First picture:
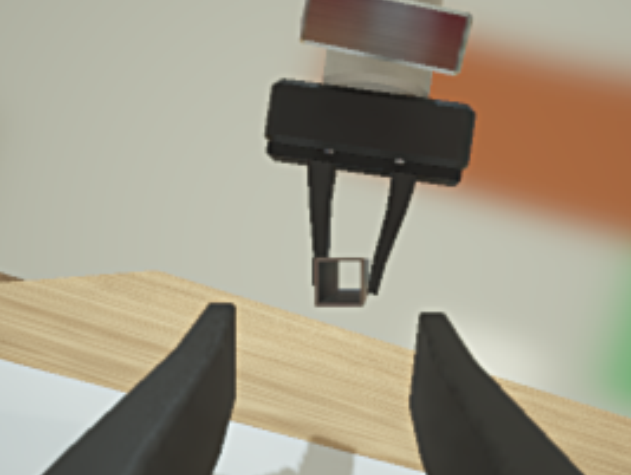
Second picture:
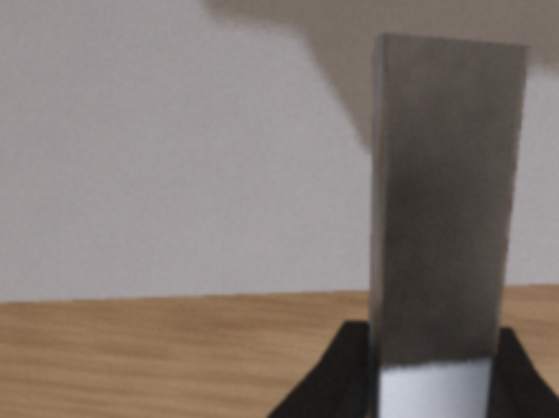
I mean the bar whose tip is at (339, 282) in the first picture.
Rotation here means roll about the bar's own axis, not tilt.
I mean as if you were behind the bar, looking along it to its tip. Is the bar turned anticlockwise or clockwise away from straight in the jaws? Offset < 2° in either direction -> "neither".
clockwise
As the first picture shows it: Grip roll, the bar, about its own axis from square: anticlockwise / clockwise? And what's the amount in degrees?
anticlockwise, 9°
